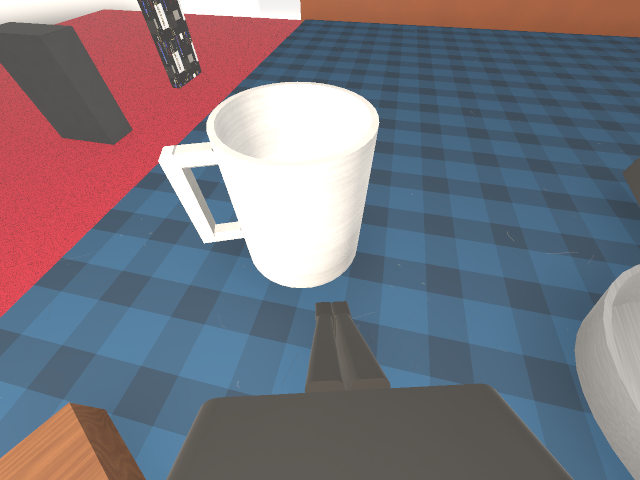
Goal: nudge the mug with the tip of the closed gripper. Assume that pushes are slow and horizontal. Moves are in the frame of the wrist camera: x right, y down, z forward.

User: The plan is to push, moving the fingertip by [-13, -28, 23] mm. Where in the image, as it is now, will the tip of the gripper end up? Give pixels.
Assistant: [311, 265]

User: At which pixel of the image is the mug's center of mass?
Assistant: [291, 201]

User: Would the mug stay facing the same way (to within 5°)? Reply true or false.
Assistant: true
